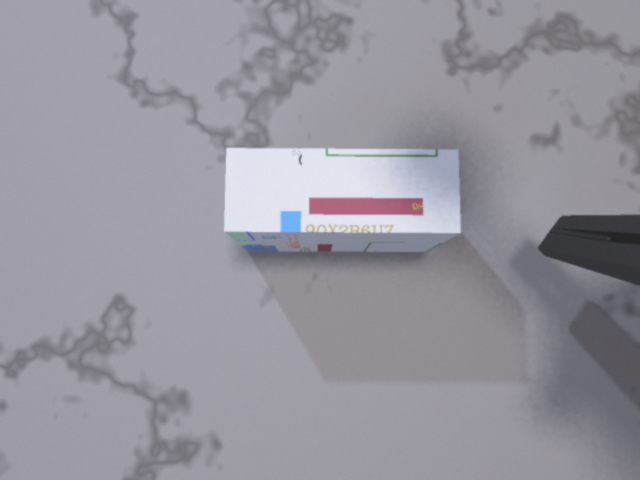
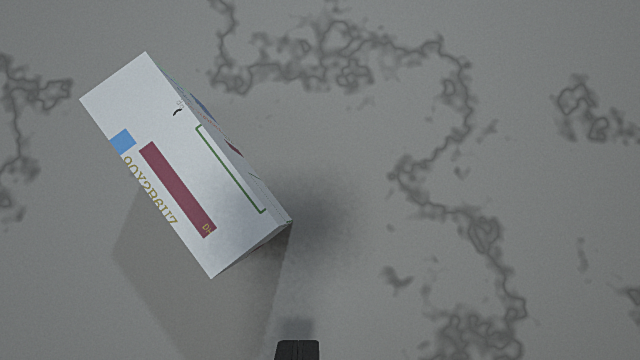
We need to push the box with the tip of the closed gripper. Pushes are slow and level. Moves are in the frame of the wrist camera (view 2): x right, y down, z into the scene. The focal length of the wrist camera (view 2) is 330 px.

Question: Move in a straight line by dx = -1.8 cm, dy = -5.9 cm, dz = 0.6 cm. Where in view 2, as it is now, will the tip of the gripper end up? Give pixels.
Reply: (259, 205)

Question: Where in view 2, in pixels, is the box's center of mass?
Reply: (206, 171)

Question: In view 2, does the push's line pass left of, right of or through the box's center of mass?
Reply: Right of it

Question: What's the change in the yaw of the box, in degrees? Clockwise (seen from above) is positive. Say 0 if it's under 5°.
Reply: -8

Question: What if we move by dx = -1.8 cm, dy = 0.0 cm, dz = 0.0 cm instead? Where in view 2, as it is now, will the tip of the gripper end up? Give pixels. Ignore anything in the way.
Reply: (257, 343)

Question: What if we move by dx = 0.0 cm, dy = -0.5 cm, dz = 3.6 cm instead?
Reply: (302, 301)
